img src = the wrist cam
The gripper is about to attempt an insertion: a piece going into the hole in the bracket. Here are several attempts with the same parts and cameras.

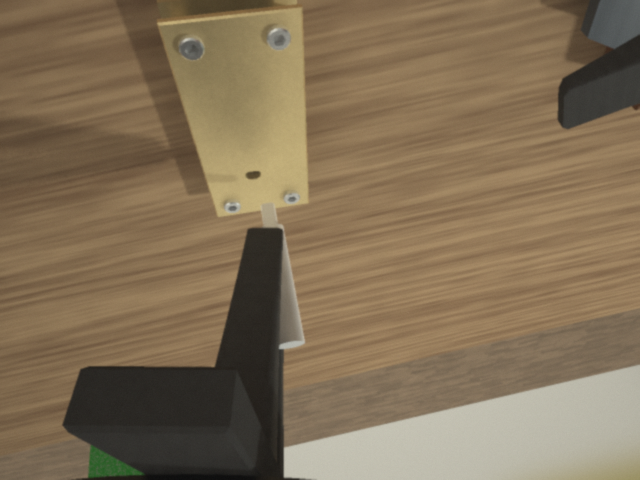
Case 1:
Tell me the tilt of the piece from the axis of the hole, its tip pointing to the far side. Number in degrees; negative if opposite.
2
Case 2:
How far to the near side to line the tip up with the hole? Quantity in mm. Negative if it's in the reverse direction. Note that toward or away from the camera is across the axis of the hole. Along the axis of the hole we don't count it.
1.9
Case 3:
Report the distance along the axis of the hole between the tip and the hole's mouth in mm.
10.3 mm

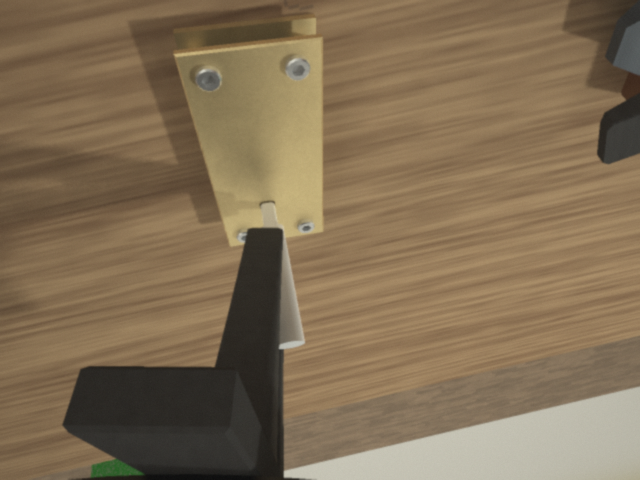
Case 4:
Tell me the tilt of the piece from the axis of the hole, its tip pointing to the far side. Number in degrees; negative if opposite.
0
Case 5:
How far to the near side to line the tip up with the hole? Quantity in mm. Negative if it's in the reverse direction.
0.0
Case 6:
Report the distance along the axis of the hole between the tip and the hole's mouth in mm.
0.4 mm

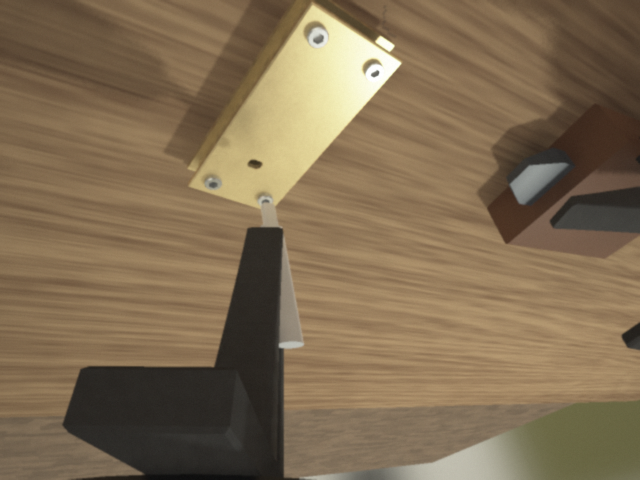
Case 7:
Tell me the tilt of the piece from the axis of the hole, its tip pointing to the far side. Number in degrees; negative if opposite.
0
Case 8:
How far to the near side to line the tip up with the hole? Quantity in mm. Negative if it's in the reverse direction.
1.1
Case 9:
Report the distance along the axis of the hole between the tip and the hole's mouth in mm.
15.7 mm

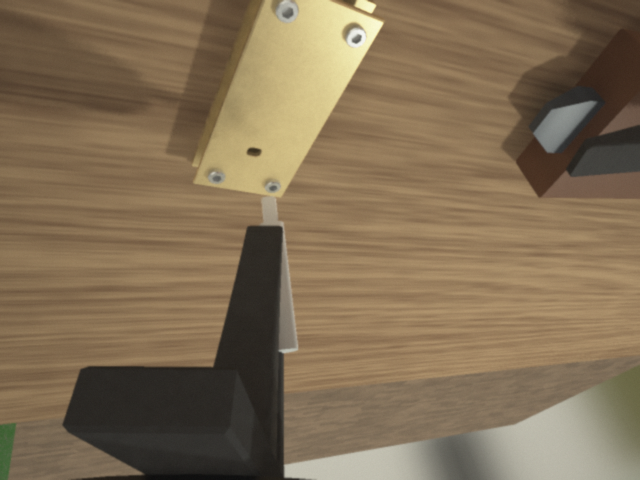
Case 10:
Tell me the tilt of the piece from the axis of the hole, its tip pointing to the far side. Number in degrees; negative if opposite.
-9
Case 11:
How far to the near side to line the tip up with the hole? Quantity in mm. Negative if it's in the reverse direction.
1.3
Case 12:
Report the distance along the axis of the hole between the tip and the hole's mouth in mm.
17.5 mm

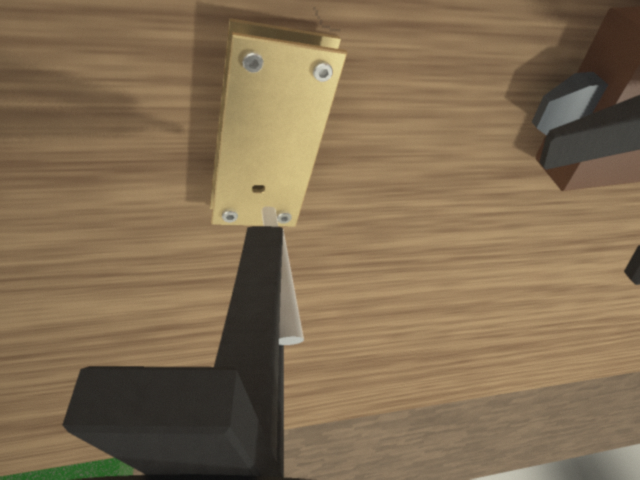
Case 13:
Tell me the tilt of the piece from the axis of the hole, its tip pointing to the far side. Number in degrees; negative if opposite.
0
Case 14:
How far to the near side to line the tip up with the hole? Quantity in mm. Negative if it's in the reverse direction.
-7.4
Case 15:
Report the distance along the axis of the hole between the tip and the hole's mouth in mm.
17.4 mm
